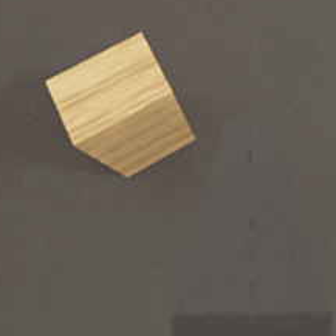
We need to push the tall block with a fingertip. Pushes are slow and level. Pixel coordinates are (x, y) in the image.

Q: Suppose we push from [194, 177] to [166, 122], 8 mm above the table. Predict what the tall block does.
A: It slides, and turns counterclockwise by about 35° (seen from above).
